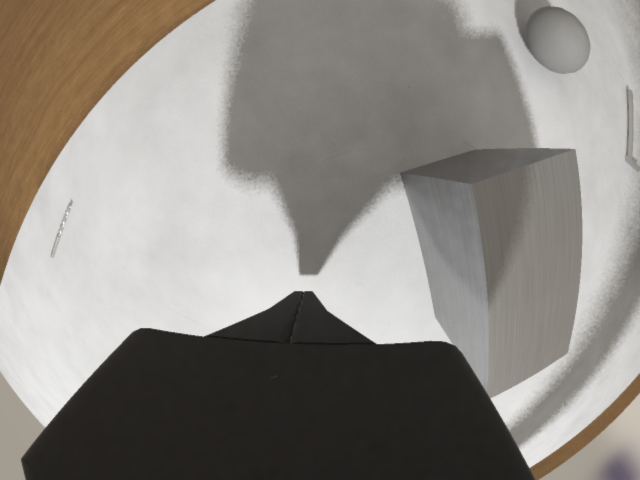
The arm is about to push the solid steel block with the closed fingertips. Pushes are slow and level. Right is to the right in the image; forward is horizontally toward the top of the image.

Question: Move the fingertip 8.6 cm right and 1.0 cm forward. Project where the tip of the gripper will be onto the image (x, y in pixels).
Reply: (467, 275)

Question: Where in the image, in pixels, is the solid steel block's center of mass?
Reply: (491, 260)

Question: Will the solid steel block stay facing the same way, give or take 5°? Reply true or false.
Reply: false

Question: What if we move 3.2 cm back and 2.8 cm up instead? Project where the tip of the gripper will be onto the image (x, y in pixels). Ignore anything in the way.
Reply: (301, 382)
